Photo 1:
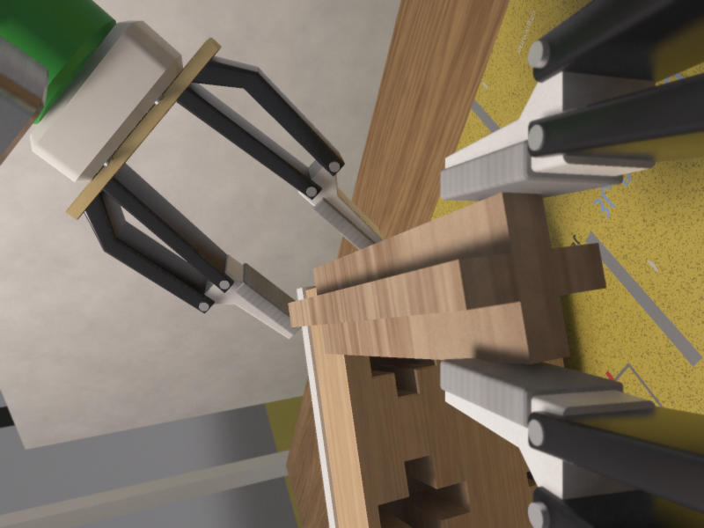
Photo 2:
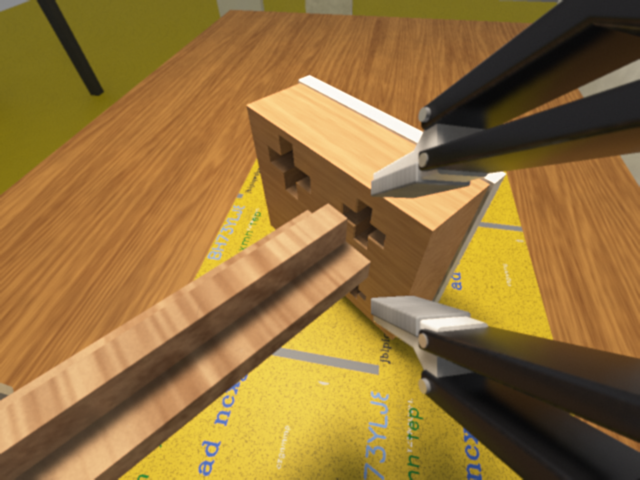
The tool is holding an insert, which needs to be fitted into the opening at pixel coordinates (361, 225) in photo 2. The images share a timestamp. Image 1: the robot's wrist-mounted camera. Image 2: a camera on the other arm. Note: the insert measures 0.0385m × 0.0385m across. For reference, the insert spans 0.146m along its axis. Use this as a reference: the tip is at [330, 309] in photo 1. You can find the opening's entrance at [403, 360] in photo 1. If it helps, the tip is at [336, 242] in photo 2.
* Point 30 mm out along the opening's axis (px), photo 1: [427, 361]
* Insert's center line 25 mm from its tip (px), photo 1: [349, 306]
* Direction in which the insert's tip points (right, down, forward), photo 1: [-0.34, 0.12, 0.93]
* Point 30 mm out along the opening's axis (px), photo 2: [329, 247]
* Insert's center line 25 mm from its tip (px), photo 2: [291, 274]
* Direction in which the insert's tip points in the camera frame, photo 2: [0.75, -0.52, 0.41]
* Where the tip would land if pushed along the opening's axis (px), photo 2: [419, 184]
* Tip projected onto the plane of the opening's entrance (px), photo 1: [297, 314]

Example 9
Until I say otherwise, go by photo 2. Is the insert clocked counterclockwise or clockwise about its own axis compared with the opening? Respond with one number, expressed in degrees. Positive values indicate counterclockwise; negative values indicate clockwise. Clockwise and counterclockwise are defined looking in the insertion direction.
0

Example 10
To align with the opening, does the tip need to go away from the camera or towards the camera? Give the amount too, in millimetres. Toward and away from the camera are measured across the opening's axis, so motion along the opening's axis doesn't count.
67.5 mm away

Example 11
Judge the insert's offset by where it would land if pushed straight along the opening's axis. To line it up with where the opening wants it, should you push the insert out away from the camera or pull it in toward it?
Push out

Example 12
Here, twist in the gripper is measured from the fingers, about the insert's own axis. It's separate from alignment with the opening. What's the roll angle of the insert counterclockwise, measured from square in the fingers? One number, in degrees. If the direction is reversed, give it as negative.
6

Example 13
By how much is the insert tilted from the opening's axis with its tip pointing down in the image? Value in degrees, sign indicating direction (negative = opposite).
0

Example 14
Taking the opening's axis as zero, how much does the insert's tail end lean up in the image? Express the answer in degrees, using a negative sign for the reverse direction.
0

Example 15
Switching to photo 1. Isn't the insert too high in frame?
Yes
